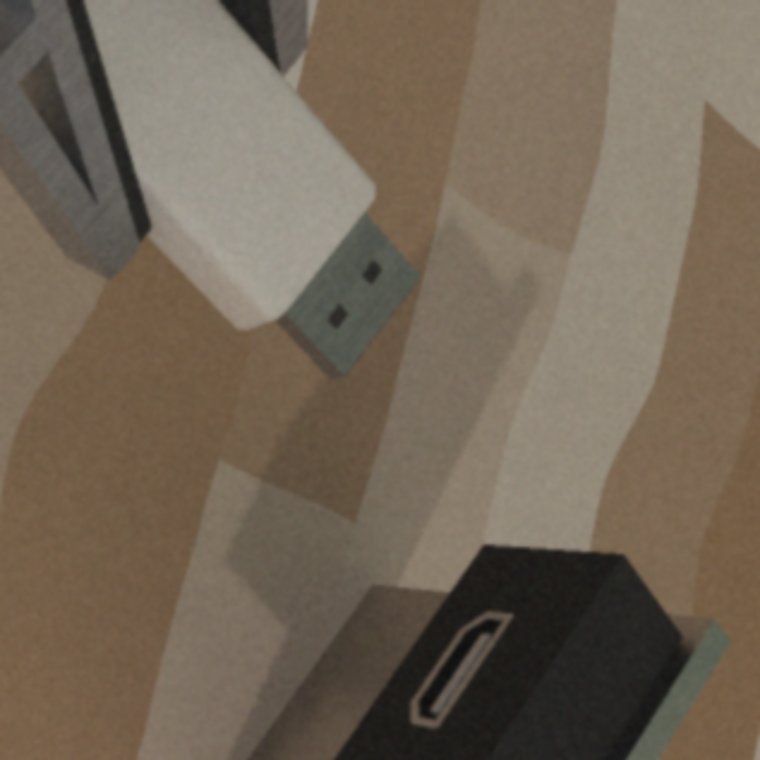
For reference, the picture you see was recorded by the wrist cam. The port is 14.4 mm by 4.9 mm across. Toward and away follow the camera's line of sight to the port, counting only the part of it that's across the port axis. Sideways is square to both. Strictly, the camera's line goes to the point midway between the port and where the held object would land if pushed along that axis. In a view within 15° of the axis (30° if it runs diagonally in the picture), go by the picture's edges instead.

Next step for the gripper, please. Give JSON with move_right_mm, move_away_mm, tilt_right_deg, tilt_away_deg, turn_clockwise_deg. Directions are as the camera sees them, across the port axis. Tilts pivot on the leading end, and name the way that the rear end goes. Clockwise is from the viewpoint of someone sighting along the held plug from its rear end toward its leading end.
{"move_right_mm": -15.6, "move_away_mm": -4.8, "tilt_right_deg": 4, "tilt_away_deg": -8, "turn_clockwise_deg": 0}
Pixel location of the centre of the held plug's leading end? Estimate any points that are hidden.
(372, 330)
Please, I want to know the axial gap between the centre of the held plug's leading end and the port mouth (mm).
34.4
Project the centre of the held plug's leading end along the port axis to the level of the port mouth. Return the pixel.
(548, 561)
